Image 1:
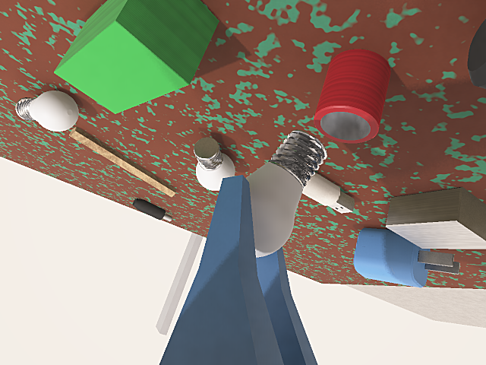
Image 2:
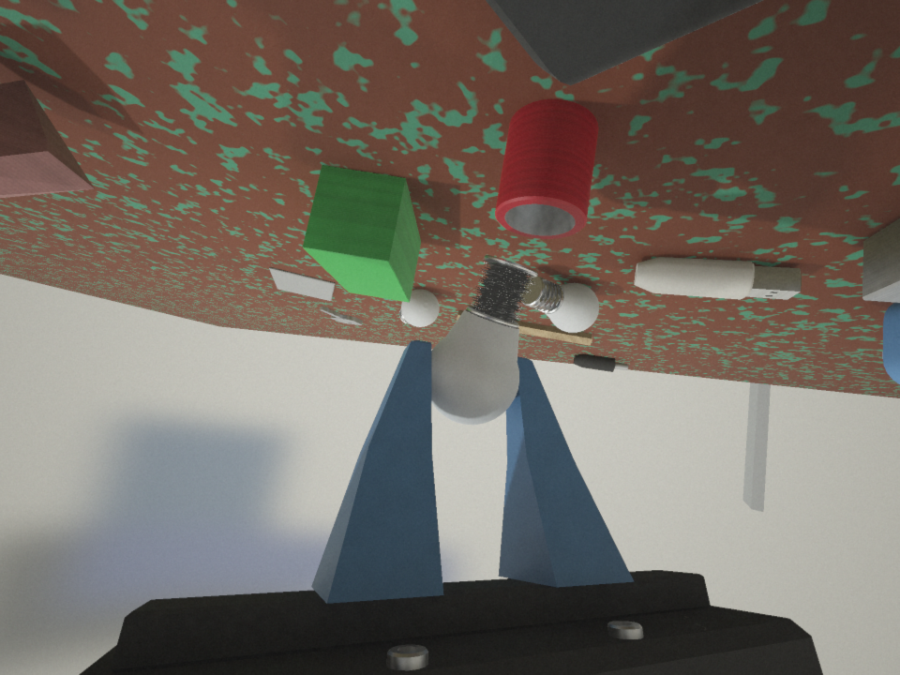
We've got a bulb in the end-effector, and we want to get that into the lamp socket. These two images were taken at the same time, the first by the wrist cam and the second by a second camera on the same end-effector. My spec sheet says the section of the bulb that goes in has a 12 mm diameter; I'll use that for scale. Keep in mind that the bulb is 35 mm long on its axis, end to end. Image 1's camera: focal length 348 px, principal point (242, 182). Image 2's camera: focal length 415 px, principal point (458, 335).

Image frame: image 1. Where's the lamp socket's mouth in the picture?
(344, 126)

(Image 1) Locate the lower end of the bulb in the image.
(309, 143)

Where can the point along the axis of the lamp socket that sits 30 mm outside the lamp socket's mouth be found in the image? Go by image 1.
(317, 232)

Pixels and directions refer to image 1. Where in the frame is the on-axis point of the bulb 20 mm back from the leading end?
(265, 201)

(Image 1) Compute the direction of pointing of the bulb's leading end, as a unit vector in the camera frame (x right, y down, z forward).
[0.60, -0.77, 0.23]

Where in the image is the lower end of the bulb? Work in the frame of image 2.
(511, 263)

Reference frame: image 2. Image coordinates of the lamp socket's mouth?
(539, 221)

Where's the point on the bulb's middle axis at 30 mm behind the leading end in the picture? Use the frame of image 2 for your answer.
(463, 398)

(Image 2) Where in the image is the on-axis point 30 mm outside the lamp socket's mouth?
(516, 379)

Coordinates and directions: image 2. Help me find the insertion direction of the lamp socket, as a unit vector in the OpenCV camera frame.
[0.17, -0.97, 0.15]

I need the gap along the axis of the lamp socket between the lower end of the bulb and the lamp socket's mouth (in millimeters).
7 mm

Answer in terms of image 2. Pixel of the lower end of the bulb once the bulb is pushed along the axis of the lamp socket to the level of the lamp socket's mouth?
(516, 233)

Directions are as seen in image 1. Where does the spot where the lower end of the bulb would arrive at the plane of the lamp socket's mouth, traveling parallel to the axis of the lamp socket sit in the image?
(315, 123)

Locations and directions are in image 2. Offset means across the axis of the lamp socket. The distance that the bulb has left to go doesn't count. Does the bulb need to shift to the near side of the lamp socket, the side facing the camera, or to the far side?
near

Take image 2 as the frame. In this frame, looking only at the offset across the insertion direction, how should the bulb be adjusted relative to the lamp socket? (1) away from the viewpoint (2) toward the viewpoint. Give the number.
2

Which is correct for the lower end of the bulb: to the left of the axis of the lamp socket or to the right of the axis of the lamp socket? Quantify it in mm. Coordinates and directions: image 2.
left, 4 mm

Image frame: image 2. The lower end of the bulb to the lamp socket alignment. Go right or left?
right

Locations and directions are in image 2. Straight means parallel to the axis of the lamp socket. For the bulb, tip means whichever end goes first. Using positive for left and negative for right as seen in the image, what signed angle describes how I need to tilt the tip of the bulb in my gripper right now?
11°

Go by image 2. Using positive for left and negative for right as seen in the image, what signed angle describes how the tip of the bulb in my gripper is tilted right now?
-11°

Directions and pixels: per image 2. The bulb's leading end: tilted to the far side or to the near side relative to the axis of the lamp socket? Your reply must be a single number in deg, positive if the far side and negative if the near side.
-16
